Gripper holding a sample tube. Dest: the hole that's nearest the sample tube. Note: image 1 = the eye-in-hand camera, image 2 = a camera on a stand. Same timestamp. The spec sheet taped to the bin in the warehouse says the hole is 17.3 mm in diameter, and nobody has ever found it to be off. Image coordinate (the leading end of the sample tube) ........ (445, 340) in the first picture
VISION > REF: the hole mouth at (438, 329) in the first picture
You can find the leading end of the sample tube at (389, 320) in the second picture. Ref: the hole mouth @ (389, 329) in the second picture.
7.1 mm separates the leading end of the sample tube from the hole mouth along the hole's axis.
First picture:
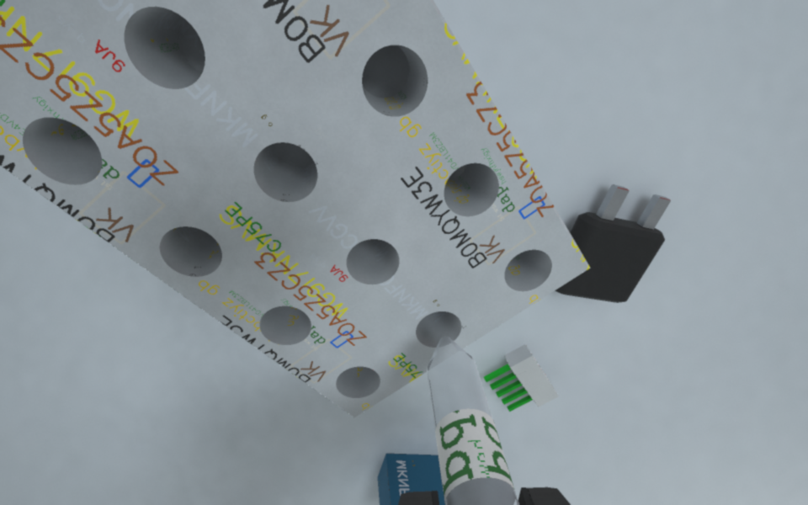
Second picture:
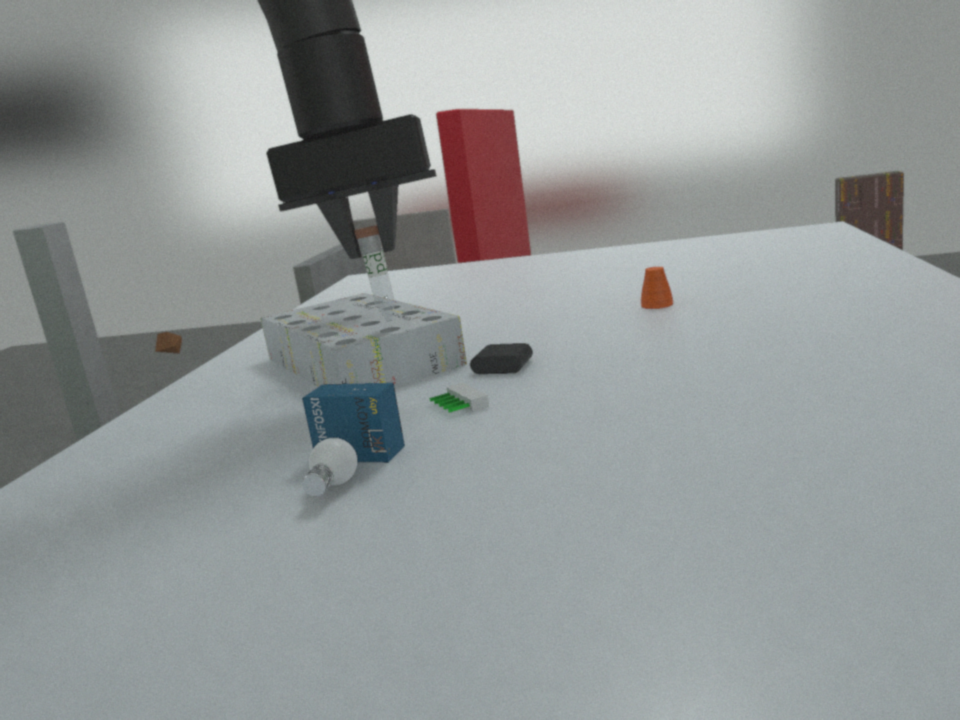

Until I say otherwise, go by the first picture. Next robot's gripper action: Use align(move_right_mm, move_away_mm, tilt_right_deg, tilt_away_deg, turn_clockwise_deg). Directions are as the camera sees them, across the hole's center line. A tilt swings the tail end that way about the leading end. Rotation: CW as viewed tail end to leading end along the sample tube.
align(-1.0, 0.7, 4, 5, 0)

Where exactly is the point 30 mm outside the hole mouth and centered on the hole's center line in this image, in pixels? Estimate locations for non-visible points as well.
(459, 394)

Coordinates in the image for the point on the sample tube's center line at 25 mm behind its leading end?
(457, 394)

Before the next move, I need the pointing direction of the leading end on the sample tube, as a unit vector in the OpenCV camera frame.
[-0.05, -0.44, 0.90]

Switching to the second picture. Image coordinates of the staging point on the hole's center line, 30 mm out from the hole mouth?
(383, 293)

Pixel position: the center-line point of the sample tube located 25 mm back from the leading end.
(382, 290)

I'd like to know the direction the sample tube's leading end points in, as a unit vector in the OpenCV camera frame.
[0.21, 0.95, 0.22]

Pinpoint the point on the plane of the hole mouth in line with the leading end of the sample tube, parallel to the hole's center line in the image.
(391, 329)

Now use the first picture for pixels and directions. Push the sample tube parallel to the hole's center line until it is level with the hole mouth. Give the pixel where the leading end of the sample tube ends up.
(441, 327)
